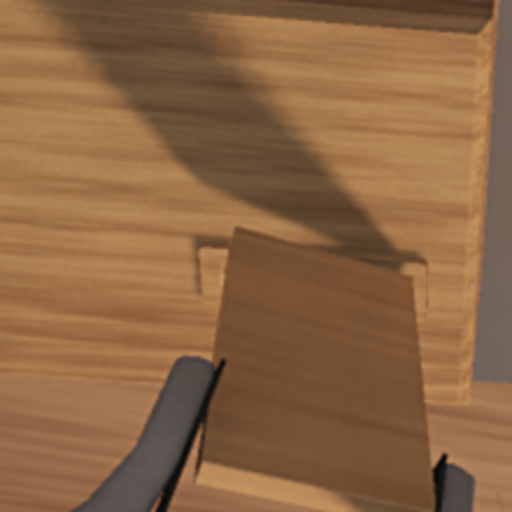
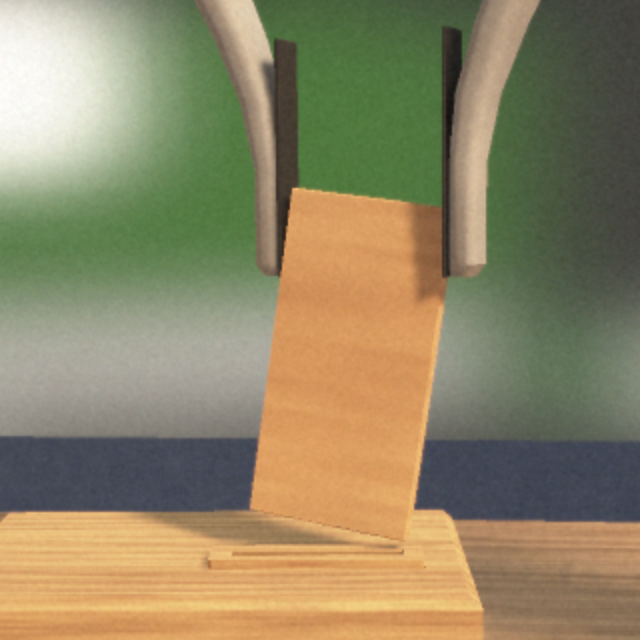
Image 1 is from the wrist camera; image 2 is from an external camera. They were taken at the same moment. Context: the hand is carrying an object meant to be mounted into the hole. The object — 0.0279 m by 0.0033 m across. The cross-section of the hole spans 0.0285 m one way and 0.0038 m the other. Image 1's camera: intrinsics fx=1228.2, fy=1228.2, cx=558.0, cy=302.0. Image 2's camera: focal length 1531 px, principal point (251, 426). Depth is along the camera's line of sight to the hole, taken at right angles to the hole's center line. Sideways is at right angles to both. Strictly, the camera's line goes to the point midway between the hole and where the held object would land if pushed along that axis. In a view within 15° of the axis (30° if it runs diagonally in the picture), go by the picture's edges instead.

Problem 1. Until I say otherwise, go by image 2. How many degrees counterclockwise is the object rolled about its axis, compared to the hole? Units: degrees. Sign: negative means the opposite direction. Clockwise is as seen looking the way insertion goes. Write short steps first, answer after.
Across its leading end, its midline runs from (253, 508) to (406, 540)
Matched to the hole, that would run from (247, 512) to (409, 535)
So it's rolled about 18° clockwise
=> -18

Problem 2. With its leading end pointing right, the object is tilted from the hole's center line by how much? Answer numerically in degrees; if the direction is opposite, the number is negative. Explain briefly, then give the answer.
Leading end at (328, 524)
50 mm back along its center line: (369, 231)
If it were straight, that would be at (325, 229)
The difference has a component of 44.1 px right
At about 6.02 px/mm, that's 44.1 / 6.02 = 7.3 mm
Its tail end leans asin(7.3 / 50) = 8° that way, so its leading end points left
=> -8

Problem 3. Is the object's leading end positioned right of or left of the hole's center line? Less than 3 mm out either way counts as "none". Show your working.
Leading end at (328, 524), hole at (316, 552)
Gap along the axis ≈ 3.4 mm
Pushed straight in, it lands at (328, 543)
Its miss has a component of 12.6 px right
Scale that way ≈ 5.92 px/mm
Offset = 12.6 / 5.92 = 2.1 mm
=> none

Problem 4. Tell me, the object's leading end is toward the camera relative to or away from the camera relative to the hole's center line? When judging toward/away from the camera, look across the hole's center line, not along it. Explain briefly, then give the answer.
Image 2: leading end at (328, 524), hole at (316, 552)
Image 1: leading end at (322, 259), hole at (314, 285)
Let g be the gap along the axis, d the offset away from image 2's camera, and s the offset to the right in image 2
s ≈ 2.1 mm
In image 2 it looks 4.8 mm out along the axis: 0.97 g + 0.22 d = 4.8
In image 1 it looks -4.2 mm out along the axis: 0.54 g - 0.81 d - 0.24 s = -4.2
Solving: g = 3.4 mm, d = 6.8 mm
=> Away
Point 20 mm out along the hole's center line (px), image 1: (291, 356)
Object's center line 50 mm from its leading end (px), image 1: (318, 468)
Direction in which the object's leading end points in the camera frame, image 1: [-0.15, -0.53, 0.84]
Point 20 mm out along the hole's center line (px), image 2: (314, 434)
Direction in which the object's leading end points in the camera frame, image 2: [-0.13, 0.98, 0.14]
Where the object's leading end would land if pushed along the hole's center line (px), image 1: (326, 249)

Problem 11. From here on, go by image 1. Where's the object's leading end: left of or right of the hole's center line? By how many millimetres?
Right, 0.1 mm
